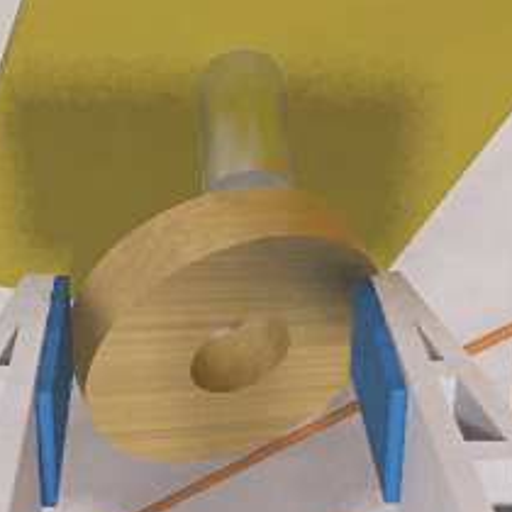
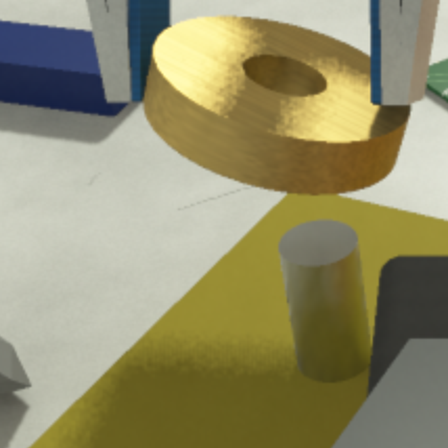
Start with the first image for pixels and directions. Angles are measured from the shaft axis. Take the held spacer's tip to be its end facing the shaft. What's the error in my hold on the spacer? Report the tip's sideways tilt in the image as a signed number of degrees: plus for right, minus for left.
-19.2°
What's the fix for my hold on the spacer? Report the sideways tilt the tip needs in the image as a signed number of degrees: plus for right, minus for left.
19.2°
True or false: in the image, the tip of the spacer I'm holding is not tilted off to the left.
False
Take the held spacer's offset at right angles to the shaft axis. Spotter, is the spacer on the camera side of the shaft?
Yes
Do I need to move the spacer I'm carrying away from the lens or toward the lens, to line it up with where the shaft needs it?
I need to move it away from the lens.
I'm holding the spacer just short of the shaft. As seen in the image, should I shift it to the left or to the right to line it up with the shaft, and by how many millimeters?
To the right, 6.3 mm
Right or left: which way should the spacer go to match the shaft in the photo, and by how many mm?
Right, 6.3 mm
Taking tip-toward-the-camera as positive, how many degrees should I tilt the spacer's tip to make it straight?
6.6 degrees
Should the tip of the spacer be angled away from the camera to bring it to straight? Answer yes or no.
no
